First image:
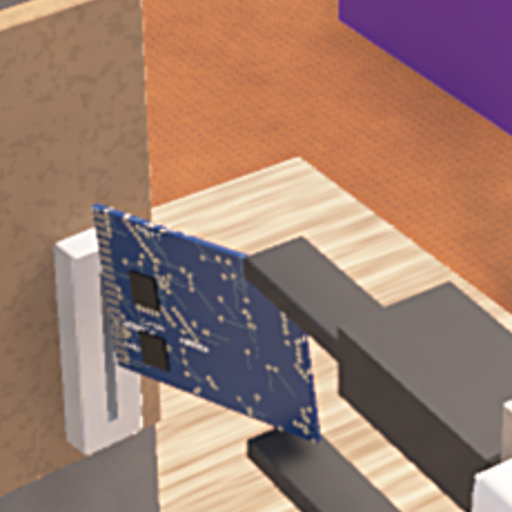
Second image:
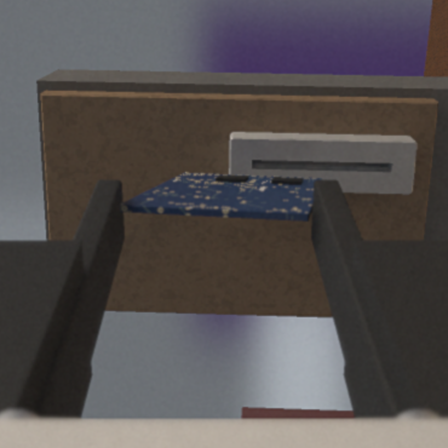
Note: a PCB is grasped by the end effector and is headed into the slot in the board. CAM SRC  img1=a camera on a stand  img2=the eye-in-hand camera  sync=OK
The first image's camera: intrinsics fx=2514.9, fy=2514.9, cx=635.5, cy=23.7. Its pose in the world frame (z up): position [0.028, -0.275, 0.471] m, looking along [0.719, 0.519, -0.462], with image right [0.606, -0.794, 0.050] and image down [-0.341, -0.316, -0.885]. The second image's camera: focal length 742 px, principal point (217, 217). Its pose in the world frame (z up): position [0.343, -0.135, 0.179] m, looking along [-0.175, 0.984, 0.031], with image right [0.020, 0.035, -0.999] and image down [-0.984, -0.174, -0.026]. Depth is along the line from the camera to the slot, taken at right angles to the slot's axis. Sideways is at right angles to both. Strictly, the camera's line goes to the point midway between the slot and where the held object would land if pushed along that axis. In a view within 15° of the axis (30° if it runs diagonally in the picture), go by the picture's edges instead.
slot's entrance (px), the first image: (109, 347)
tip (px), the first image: (106, 285)
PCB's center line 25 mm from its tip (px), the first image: (189, 315)
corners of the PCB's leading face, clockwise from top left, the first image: (90, 206), (96, 203), (122, 362), (117, 365)
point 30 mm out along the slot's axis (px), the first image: (191, 411)
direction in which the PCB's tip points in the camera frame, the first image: [-0.79, -0.18, 0.58]
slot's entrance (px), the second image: (321, 166)
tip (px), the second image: (252, 178)
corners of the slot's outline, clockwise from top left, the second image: (251, 159), (392, 163), (392, 172), (251, 169)
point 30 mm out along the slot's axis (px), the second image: (333, 197)
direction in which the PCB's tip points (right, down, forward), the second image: [0.18, -0.17, 0.97]
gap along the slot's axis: 4.7 mm
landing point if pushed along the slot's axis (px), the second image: (251, 173)
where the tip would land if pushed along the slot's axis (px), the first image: (94, 275)
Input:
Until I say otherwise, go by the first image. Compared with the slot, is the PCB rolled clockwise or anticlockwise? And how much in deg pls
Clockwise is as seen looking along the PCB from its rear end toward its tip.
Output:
1° anticlockwise
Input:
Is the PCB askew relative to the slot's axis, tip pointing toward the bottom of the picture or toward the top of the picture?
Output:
down
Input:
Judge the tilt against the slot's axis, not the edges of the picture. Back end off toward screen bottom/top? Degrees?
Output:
Toward screen top, 12°
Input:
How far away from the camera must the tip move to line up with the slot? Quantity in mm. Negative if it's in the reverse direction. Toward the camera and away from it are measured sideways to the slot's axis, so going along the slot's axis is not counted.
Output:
+16.7
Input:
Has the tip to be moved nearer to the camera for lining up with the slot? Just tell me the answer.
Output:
no
